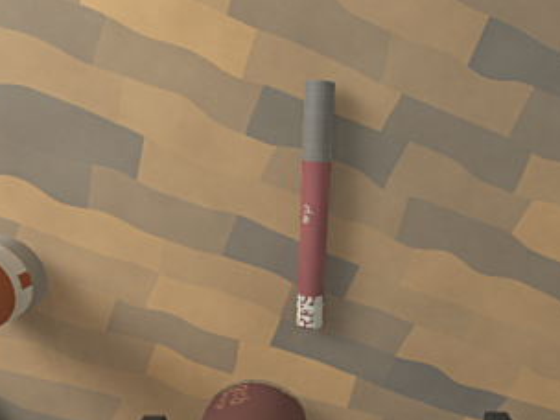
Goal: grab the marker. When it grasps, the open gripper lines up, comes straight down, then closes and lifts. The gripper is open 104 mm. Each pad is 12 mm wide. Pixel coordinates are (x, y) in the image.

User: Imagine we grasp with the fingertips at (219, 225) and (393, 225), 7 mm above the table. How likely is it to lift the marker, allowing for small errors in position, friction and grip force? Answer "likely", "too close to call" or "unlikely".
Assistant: likely
